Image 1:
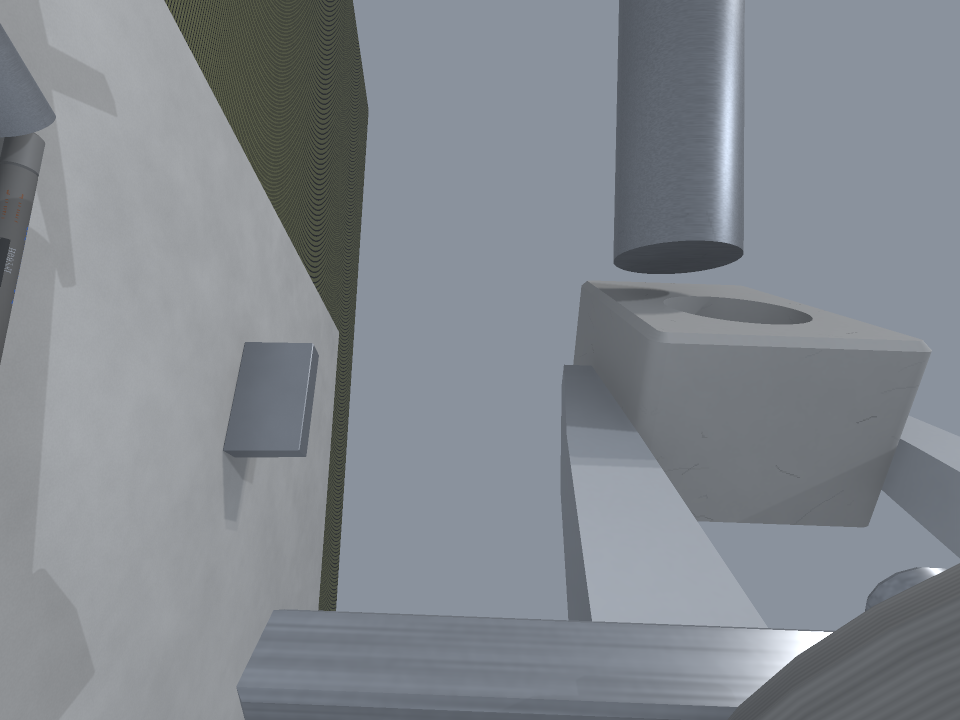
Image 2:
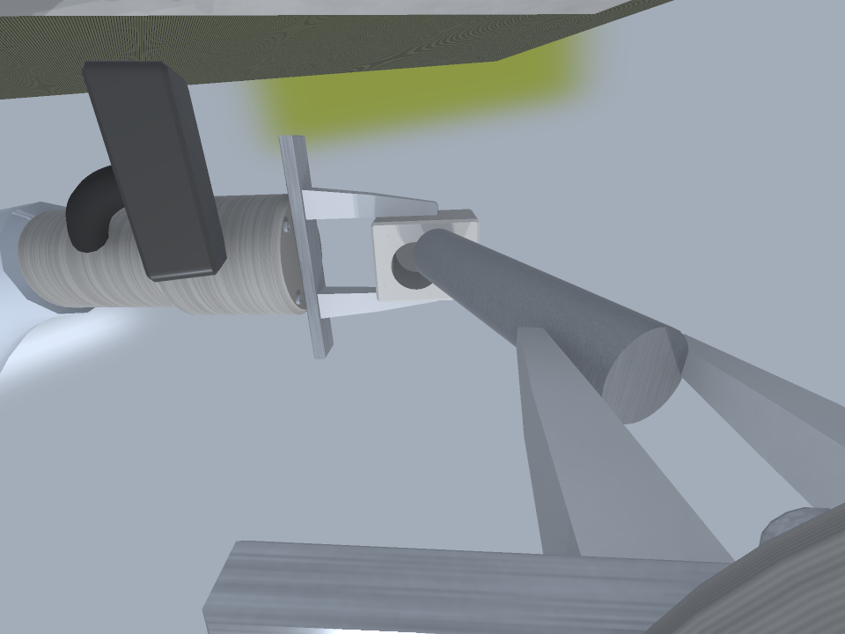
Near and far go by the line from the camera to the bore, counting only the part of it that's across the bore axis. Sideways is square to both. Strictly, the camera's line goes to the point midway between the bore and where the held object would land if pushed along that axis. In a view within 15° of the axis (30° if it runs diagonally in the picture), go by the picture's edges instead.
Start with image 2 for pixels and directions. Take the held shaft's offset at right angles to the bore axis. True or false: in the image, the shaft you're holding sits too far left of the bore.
False
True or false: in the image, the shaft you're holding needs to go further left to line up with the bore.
True
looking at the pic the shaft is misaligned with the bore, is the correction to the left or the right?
to the left
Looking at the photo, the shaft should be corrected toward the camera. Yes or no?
No
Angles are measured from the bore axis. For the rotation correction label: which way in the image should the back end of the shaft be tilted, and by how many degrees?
Left, 21.7°
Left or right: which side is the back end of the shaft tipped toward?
Right
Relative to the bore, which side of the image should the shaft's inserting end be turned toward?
Right
